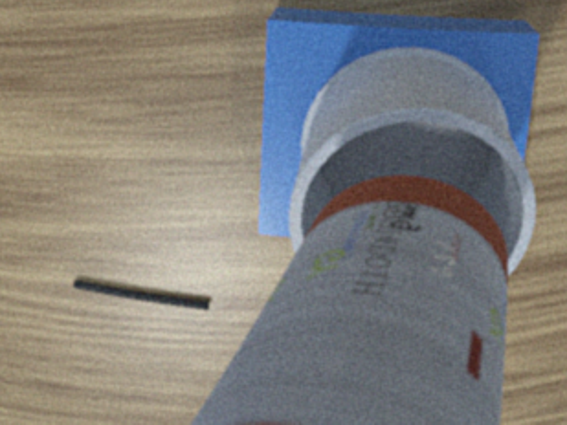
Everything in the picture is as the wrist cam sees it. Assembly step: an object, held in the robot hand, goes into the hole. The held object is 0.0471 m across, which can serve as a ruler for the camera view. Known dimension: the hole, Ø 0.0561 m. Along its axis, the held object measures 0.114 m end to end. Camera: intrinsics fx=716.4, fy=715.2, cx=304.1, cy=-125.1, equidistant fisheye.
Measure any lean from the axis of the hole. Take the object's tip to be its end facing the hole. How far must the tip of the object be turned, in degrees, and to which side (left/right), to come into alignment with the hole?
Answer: 10 degrees, left

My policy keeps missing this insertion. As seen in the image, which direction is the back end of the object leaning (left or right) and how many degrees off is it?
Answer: Left, 10 degrees

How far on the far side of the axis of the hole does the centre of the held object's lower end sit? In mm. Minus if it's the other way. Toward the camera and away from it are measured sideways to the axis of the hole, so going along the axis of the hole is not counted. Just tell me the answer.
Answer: 2.1

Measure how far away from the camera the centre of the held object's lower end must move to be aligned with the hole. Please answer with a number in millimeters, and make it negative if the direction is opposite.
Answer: -2.1

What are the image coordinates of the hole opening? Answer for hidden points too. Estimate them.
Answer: [413, 223]

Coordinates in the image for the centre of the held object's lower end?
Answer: [406, 259]

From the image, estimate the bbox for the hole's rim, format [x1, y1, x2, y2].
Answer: [301, 121, 523, 311]

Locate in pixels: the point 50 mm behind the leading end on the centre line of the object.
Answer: [364, 398]

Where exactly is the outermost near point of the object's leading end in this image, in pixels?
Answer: [400, 179]

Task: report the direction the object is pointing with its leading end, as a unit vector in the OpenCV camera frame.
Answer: [0.27, -0.02, 0.96]

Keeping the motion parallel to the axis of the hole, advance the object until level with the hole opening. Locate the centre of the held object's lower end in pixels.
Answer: [405, 230]

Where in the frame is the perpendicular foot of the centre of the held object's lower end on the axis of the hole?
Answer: [415, 251]
